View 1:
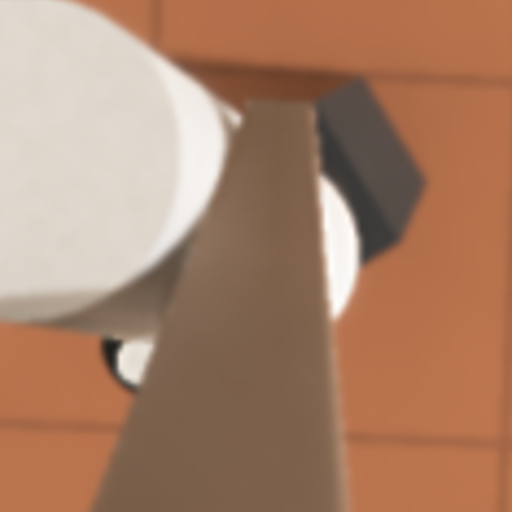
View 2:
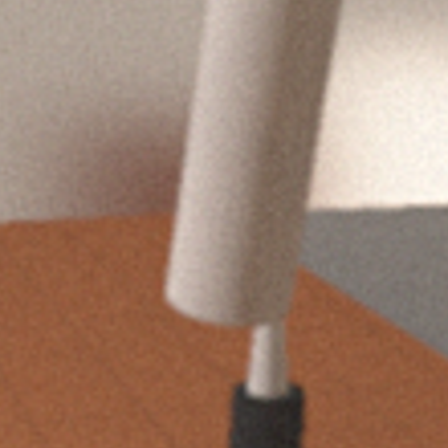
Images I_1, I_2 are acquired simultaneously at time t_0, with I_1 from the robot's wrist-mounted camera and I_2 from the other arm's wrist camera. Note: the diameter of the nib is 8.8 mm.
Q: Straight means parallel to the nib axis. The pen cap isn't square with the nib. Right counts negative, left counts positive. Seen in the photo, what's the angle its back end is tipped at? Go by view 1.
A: 3°

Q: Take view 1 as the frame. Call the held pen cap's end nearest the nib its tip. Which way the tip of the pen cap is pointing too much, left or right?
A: It points too much to the right.

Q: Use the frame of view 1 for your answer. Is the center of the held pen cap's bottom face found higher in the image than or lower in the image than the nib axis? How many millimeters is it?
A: 7 mm higher

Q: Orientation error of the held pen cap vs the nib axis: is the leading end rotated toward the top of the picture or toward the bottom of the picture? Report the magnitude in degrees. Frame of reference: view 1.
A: 10° down

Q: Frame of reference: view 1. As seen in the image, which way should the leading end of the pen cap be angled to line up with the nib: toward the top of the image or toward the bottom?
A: top
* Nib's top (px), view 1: (138, 362)
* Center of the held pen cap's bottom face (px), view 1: (255, 255)
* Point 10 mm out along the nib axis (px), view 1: (112, 388)
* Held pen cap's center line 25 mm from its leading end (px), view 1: (172, 220)
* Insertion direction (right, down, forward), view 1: [-0.03, -0.12, 0.99]
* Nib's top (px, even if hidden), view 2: (270, 307)
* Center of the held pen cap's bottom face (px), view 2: (228, 302)
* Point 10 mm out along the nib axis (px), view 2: (273, 216)
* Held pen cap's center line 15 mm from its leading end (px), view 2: (250, 162)
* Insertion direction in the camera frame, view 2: [-0.05, 0.98, 0.17]
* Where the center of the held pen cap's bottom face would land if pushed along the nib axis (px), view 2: (227, 331)
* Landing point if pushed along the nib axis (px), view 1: (260, 250)

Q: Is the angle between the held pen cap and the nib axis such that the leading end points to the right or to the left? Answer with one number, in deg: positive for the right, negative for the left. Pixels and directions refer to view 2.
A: -7
